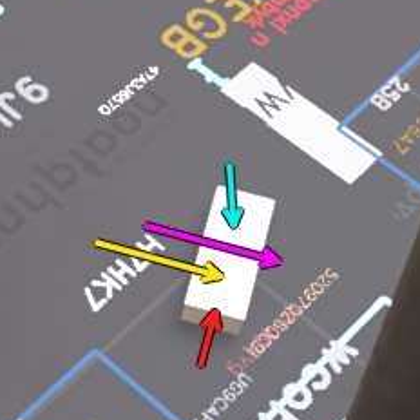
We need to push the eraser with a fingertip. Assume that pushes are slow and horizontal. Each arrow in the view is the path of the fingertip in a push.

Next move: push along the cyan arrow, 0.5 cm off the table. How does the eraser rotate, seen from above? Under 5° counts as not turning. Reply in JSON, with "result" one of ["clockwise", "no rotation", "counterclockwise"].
{"result": "no rotation"}
